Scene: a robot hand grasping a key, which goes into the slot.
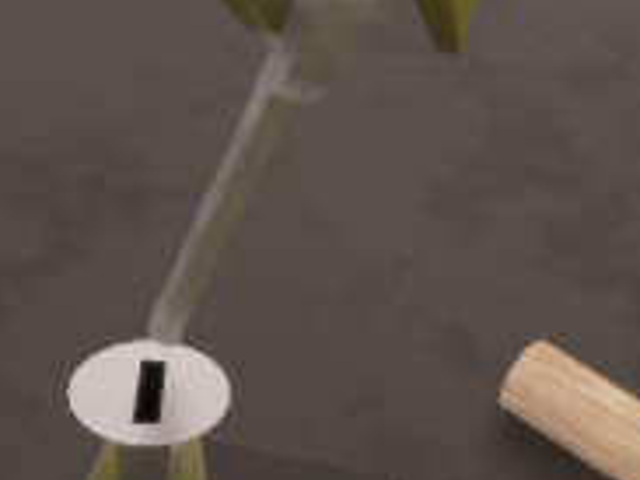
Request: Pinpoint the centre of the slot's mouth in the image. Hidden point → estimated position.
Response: [149, 391]

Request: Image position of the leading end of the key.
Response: [157, 334]

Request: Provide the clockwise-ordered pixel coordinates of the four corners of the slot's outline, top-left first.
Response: [140, 359], [167, 361], [159, 425], [131, 423]

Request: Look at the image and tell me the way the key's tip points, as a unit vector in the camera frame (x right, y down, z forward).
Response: [-0.39, 0.71, 0.58]

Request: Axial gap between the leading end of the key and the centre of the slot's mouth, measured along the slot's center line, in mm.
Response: 2.9 mm

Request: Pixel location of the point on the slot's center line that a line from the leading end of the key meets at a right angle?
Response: [150, 366]

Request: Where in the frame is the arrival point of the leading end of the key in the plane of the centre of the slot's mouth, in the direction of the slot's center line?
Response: [157, 359]

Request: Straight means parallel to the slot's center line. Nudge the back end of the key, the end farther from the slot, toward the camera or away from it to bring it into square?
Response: Away from it

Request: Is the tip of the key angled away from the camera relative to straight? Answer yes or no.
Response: yes

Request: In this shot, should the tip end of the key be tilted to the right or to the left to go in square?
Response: It should be tilted to the right.

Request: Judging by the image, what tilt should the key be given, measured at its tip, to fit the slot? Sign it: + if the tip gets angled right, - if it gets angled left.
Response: 18.4°

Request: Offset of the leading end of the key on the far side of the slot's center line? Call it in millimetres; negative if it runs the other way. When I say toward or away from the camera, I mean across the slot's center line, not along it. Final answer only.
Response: 4.7
